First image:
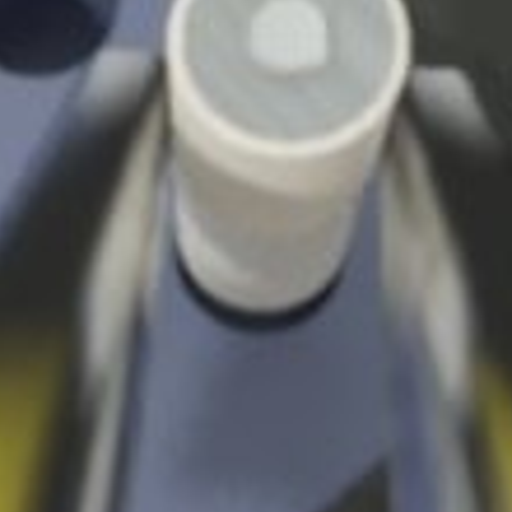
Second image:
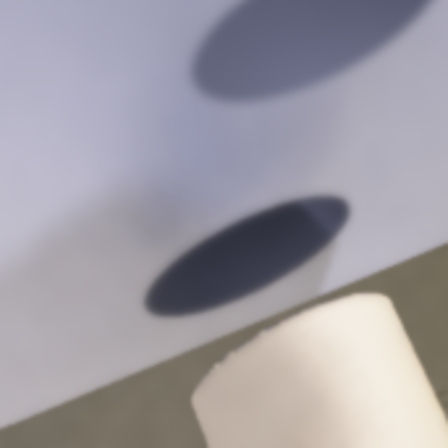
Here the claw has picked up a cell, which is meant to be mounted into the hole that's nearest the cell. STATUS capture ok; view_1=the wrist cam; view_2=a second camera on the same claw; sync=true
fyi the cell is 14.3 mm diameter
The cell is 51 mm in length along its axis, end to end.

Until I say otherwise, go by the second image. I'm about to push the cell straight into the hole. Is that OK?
Yes. It's lined up and straight, so slide it straight in.

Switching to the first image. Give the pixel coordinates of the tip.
(262, 228)

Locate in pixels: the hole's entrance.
(259, 249)

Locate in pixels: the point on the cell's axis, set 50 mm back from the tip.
(288, 39)

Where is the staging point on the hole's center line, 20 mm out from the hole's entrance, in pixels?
(267, 193)

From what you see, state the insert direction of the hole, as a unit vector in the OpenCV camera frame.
[0.03, 0.27, 0.96]

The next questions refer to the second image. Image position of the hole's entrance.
(249, 257)

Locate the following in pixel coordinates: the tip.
(291, 347)

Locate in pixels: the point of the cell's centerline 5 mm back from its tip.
(321, 418)

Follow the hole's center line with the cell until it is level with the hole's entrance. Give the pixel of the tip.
(252, 257)

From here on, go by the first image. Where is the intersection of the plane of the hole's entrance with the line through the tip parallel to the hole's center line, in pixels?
(260, 245)
